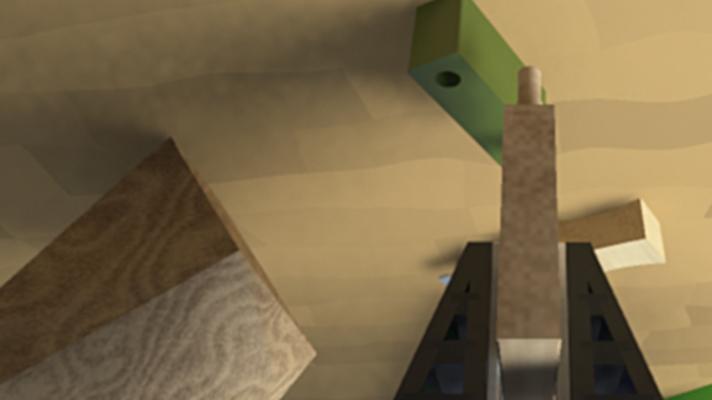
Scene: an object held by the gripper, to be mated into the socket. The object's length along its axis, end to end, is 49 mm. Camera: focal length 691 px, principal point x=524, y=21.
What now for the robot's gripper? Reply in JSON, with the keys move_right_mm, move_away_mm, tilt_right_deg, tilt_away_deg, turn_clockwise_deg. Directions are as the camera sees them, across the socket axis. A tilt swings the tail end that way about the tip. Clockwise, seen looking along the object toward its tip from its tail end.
{"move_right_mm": -9.3, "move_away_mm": 5.7, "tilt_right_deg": 1, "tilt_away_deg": -3, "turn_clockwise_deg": -28}
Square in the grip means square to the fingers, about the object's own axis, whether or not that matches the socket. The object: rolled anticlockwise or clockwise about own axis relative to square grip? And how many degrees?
0°
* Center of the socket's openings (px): x=483, y=116
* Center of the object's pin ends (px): x=529, y=112
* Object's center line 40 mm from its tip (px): x=528, y=322
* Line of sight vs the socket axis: 53°
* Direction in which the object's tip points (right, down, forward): [0.01, -0.74, 0.67]
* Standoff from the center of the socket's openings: 0.35 cm
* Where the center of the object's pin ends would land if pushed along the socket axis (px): x=528, y=99
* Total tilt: 3°
